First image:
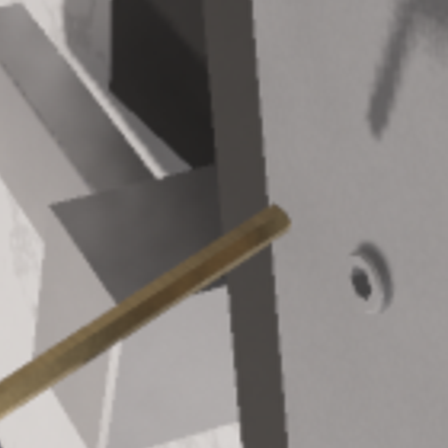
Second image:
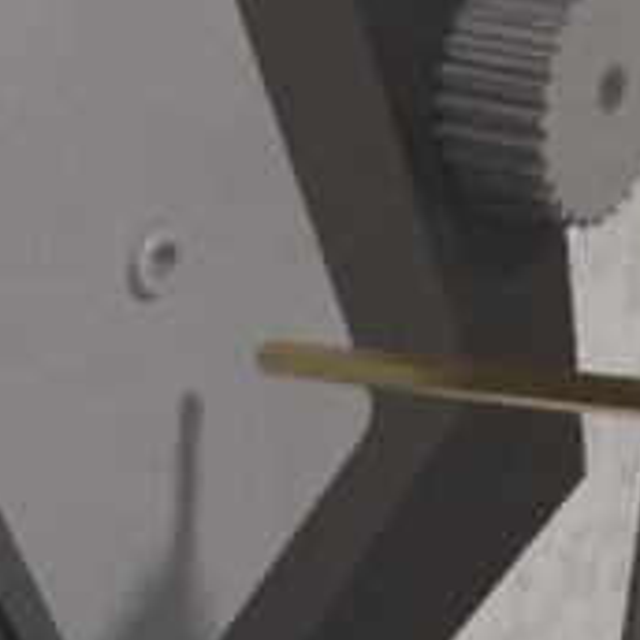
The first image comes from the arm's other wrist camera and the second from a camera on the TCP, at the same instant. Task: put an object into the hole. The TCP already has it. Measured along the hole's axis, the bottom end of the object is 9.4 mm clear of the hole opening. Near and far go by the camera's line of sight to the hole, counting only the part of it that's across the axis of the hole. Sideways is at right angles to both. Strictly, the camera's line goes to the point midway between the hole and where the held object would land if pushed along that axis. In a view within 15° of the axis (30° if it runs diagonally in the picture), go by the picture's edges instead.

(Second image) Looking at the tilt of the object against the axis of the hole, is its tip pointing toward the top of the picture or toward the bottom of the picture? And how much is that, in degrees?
down, 5°
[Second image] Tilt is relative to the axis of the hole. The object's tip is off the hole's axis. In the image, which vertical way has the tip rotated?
Down
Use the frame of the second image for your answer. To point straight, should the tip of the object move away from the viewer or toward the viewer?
toward
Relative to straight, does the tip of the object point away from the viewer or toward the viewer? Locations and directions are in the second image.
away
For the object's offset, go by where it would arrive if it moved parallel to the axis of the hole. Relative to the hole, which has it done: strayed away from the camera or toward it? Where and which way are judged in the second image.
away
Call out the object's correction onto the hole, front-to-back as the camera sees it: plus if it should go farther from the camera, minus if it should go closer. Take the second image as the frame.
-7.8 mm
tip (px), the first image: (282, 216)
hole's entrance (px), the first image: (361, 282)
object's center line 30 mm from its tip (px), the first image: (55, 364)
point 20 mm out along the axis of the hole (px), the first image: (199, 327)
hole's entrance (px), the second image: (165, 261)
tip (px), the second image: (266, 357)
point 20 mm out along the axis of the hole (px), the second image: (335, 302)
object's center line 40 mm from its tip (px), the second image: (572, 390)
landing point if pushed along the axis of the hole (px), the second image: (190, 337)
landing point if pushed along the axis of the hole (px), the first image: (357, 197)
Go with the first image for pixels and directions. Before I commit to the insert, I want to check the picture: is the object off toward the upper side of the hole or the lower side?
It's off toward the upper side in the picture.
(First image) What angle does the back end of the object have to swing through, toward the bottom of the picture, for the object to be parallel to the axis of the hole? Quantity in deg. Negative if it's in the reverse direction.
-16
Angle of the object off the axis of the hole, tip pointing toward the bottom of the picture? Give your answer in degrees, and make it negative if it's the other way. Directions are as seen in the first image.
-16
